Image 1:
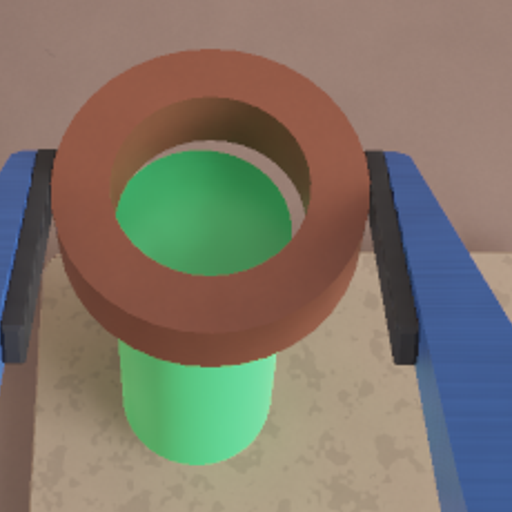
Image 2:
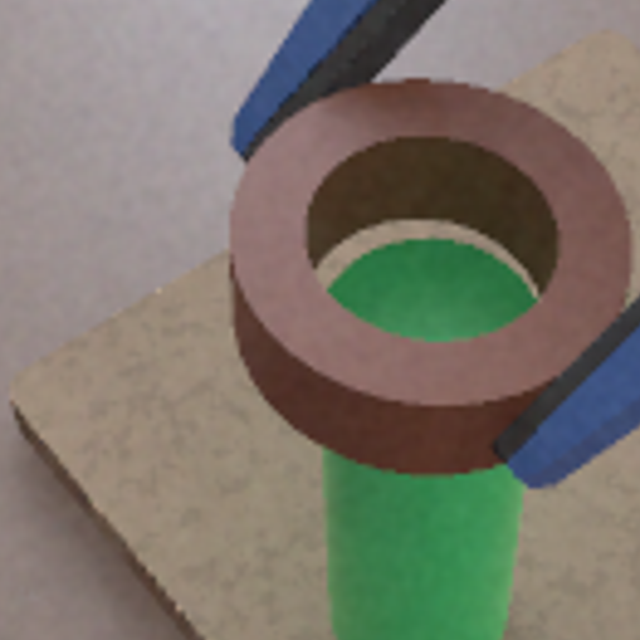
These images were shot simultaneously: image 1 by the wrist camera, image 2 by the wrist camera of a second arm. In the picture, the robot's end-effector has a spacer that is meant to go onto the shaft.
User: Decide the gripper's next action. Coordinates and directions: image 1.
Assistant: Tilt the spacer's tail end 3° away from the camera, pivoting on its lower end. Shift the spacer 1.1 mm left. Then slide it straight on.
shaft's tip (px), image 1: (201, 227)
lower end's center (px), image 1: (210, 224)
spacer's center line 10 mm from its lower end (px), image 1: (210, 185)
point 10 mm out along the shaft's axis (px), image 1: (202, 185)
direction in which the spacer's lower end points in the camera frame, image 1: [-0.01, 0.52, 0.86]
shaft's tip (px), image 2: (430, 331)
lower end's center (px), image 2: (424, 315)
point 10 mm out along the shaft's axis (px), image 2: (433, 258)
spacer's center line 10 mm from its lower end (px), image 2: (432, 239)
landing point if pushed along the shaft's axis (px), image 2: (423, 323)
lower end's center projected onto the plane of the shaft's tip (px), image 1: (210, 228)
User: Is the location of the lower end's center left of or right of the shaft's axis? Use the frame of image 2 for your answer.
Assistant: left
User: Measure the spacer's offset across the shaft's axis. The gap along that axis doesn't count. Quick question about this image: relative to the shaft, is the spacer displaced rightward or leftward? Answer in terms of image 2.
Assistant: It's displaced leftward.
